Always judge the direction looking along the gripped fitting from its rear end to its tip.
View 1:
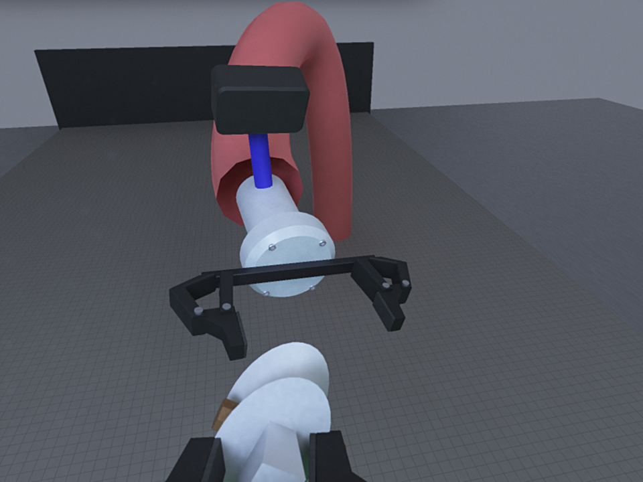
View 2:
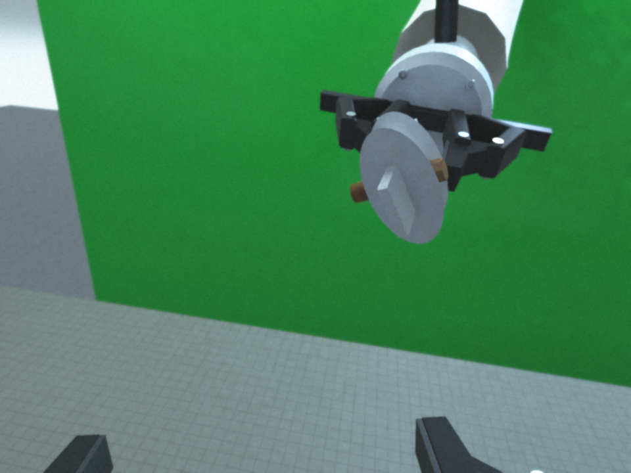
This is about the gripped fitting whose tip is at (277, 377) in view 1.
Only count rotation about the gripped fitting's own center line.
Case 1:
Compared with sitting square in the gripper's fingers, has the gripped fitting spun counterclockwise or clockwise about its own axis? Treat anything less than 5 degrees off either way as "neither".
Clockwise
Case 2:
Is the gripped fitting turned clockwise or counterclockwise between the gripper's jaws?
Clockwise
